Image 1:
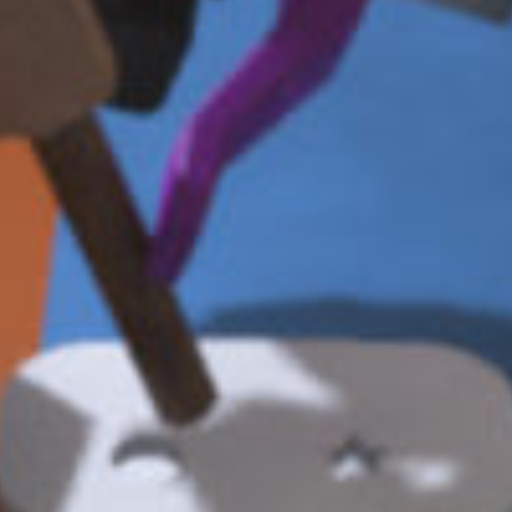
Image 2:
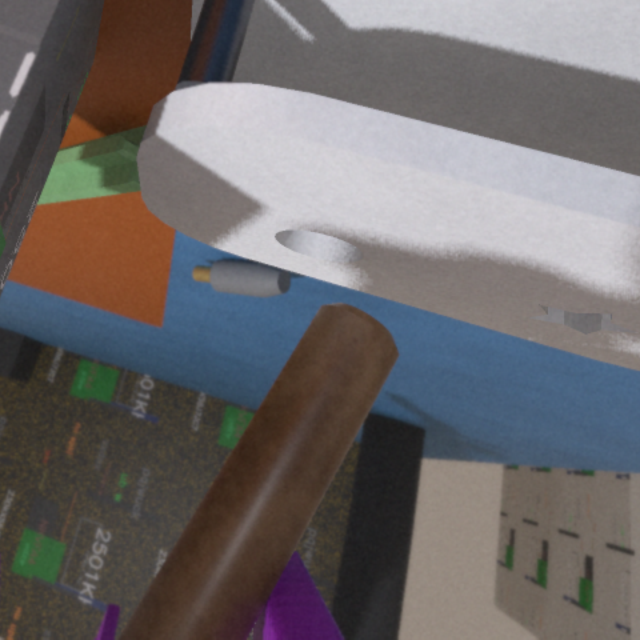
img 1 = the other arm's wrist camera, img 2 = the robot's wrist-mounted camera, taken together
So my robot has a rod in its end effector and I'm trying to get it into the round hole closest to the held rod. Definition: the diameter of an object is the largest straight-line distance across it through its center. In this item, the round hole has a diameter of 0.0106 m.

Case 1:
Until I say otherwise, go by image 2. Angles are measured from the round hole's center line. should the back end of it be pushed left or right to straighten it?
right
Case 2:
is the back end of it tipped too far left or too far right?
left
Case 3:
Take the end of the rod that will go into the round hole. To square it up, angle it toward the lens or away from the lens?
Toward the lens
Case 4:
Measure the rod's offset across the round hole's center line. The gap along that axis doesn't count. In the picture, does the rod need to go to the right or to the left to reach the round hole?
It needs to go to the left.
